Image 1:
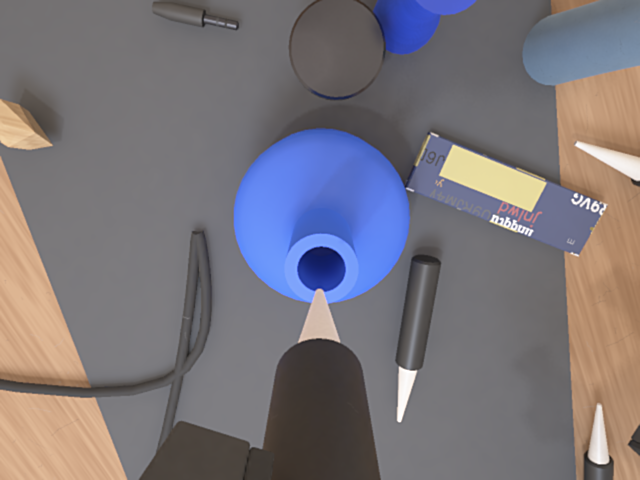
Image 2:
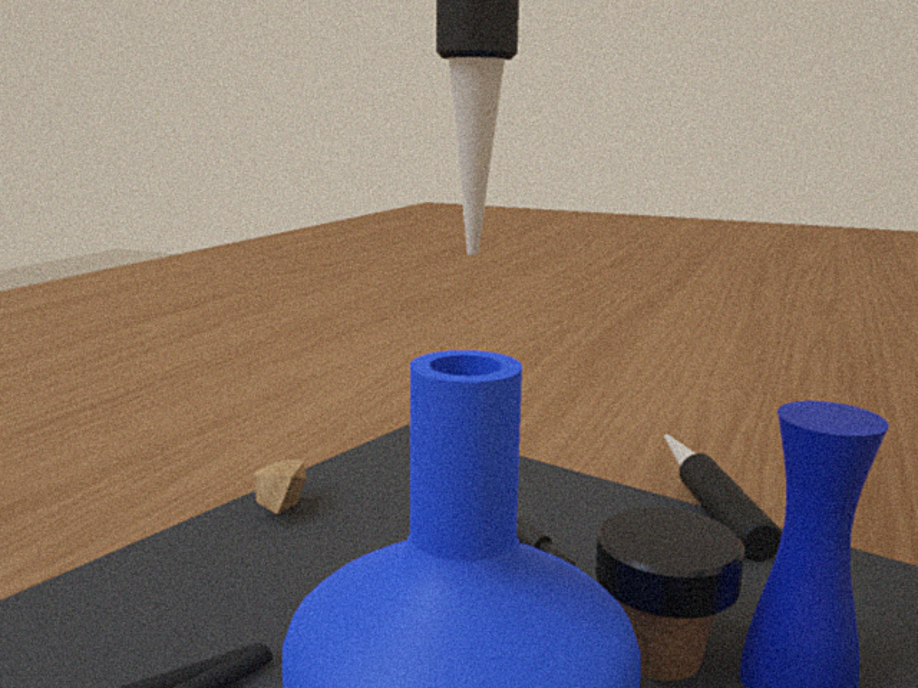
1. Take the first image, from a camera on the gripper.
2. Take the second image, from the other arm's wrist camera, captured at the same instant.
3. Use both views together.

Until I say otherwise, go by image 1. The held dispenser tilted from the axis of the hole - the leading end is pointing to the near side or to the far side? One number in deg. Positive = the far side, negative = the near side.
0
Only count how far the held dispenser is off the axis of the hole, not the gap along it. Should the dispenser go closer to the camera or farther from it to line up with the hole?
Farther
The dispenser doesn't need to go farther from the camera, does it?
Yes, it does.
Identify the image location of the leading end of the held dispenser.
(319, 292)
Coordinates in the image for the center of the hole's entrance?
(321, 269)
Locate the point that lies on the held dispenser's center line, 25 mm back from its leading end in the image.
(319, 349)
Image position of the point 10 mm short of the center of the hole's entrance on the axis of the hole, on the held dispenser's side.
(321, 283)
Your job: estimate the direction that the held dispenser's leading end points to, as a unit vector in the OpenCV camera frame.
[0.00, -0.27, 0.96]
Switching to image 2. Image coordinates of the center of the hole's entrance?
(466, 365)
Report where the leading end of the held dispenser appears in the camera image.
(472, 253)
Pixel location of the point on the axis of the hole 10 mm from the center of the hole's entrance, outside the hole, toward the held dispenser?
(467, 310)
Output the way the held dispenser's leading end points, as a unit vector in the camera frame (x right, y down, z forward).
[-0.02, 0.96, 0.26]
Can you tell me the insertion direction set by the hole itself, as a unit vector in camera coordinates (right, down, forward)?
[-0.01, 0.97, 0.26]
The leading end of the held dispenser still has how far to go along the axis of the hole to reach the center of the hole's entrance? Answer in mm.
20.0 mm
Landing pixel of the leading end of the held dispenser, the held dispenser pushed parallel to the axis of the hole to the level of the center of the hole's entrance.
(470, 362)
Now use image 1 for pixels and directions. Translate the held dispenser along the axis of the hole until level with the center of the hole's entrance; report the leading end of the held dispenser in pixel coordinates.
(319, 264)
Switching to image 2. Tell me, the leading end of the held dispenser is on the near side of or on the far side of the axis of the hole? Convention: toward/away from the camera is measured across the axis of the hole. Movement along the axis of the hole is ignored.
far side
